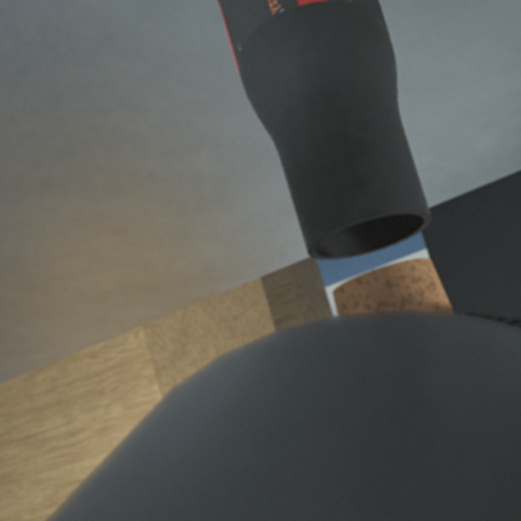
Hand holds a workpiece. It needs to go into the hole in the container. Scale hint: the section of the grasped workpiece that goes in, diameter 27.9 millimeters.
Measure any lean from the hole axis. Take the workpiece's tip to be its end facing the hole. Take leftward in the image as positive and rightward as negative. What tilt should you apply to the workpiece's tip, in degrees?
-1.6°
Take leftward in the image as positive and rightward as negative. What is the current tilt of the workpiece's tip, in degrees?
1.6°
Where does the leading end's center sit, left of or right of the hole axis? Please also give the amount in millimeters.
left, 0.2 mm
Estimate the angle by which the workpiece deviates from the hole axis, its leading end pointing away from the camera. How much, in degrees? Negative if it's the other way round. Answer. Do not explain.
-0.6
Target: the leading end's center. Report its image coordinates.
(382, 277)
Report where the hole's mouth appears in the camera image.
(370, 237)
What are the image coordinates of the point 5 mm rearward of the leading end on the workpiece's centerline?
(388, 296)
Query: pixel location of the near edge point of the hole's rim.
(365, 221)
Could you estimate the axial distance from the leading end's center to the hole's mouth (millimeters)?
10.9 mm
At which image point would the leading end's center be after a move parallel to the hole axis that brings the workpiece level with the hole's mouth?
(369, 236)
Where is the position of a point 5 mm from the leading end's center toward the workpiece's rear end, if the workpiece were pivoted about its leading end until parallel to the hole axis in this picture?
(387, 296)
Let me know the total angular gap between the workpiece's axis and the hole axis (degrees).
1.7°
